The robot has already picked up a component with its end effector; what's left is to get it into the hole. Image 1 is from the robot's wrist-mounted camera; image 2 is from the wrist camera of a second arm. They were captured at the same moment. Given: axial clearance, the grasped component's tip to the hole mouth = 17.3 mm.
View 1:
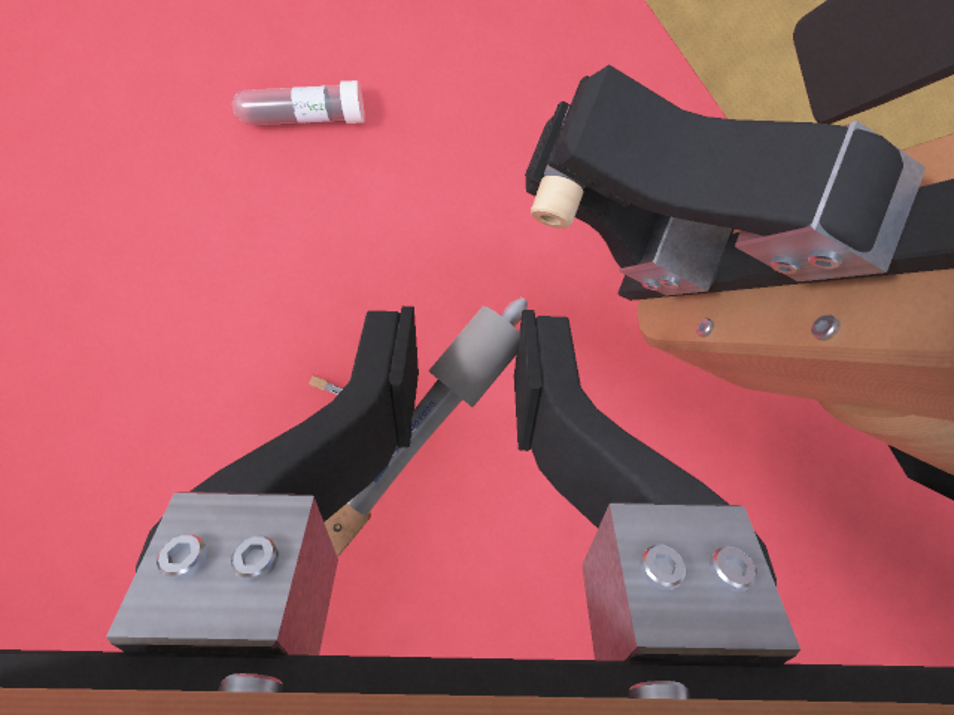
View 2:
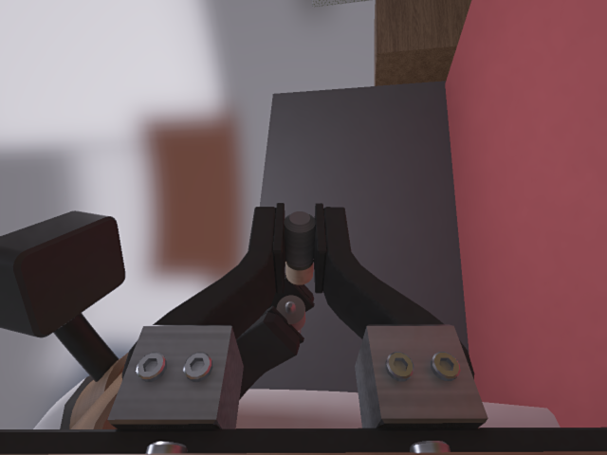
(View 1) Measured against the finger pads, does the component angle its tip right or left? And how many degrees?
right, 38 deg
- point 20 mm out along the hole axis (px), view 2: (299, 310)
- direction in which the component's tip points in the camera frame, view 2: [-0.01, -0.47, -0.88]
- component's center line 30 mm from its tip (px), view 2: (293, 322)
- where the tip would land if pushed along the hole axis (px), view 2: (289, 274)
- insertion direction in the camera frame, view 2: [0.01, -0.74, -0.67]
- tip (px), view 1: (524, 300)
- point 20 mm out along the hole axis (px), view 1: (515, 314)
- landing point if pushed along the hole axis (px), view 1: (555, 215)

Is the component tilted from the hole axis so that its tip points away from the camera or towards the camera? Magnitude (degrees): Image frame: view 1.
away, 5 deg

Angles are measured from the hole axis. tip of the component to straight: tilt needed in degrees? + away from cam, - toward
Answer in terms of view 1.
-5°
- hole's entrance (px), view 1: (550, 220)

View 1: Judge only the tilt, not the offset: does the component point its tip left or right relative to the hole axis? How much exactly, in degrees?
right, 20 deg

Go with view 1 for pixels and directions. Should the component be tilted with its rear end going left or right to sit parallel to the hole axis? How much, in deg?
right, 20 deg

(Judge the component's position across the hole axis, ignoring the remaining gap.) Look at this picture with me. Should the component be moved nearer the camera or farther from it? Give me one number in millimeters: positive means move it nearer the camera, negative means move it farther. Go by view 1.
-3.3 mm
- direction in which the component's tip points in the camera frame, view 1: [0.64, -0.77, 0.09]
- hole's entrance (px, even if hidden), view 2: (299, 274)
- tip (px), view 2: (290, 305)
